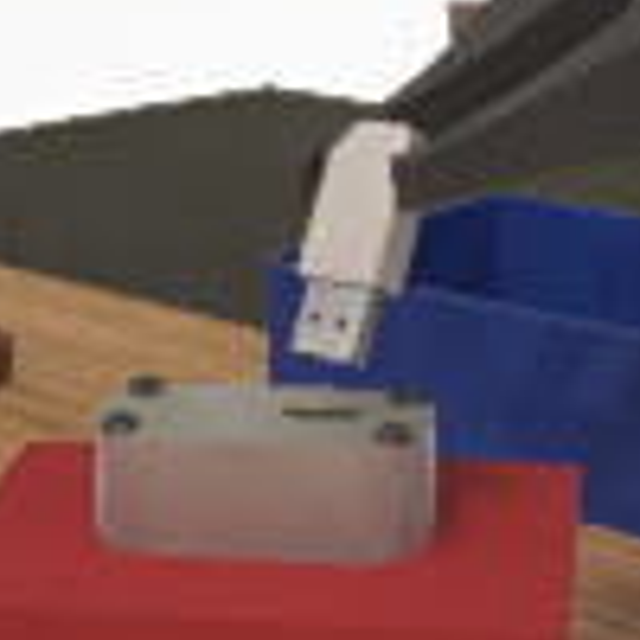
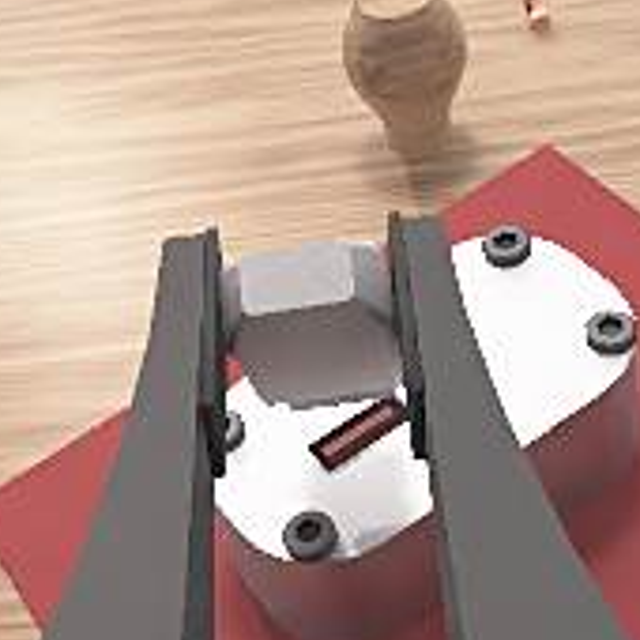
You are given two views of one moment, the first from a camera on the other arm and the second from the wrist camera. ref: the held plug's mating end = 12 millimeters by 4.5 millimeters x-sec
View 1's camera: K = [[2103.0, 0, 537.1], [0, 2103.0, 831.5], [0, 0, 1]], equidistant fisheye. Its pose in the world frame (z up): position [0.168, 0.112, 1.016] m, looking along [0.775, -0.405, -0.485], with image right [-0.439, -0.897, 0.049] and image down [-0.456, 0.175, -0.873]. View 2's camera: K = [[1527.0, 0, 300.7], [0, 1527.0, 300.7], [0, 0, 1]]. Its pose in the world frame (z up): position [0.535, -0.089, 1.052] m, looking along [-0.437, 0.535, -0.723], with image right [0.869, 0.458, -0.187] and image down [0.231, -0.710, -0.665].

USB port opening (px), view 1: [320, 414]
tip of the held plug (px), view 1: [327, 358]
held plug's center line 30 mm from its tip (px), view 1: [377, 177]
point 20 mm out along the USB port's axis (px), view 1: [322, 292]
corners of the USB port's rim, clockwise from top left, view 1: [284, 407], [361, 411], [357, 420], [279, 417]
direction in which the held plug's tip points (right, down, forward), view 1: [-0.26, 0.96, 0.12]
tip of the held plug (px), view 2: [341, 385]
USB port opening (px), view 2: [361, 431]
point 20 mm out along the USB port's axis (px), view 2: [331, 317]
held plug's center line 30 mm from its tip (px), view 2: [307, 305]
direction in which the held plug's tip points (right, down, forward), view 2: [0.13, 0.30, 0.95]
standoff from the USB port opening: 9 mm
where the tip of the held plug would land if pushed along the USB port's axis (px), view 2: [355, 435]
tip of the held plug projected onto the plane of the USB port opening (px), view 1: [326, 414]

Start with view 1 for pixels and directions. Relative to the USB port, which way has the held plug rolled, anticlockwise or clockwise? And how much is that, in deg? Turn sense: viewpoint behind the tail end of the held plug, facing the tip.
clockwise, 31 degrees

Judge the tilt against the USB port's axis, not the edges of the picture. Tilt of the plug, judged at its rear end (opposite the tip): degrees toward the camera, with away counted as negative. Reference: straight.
-21°

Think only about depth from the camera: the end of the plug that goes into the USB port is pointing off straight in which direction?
Toward the camera

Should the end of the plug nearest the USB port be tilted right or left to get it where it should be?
right

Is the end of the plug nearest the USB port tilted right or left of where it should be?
left

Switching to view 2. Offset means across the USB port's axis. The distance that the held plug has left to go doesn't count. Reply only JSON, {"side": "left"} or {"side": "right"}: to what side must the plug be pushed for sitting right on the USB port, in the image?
{"side": "right"}
